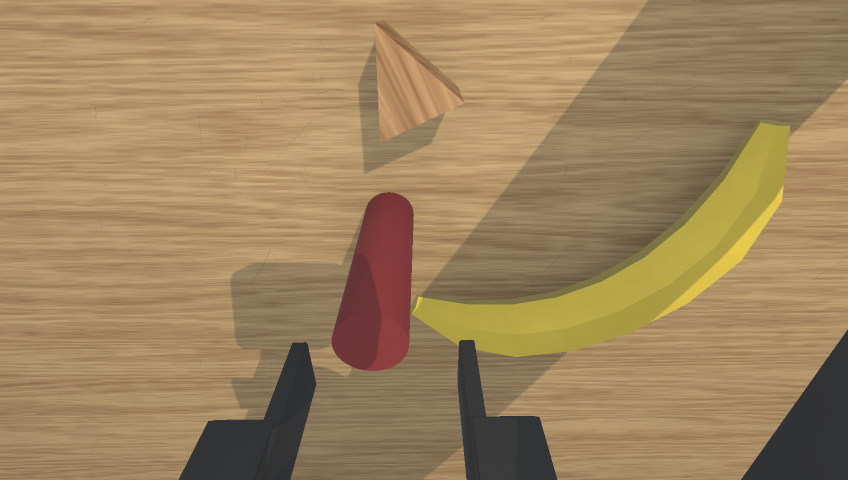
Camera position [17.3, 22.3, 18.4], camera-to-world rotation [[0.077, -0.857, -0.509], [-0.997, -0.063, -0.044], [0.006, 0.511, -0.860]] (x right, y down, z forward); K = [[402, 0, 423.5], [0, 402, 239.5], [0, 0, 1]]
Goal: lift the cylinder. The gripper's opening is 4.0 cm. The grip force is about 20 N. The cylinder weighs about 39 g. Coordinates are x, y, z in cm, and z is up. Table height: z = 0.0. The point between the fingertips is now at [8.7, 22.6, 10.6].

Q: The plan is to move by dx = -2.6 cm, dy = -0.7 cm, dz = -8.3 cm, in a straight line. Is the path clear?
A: No.

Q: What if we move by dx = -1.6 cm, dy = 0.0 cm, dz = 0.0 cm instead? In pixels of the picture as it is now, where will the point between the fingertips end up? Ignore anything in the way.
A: [383, 399]

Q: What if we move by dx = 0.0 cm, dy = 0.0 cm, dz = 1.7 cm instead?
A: [379, 416]

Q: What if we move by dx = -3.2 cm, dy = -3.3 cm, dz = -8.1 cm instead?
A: [462, 284]
